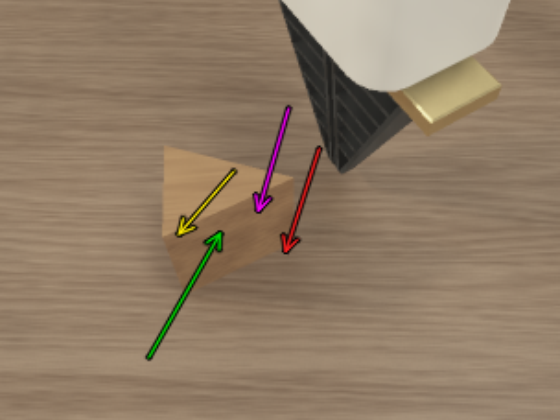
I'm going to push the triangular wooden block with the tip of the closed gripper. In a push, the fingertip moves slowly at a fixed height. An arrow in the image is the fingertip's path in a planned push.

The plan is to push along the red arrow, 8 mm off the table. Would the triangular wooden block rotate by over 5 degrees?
Yes
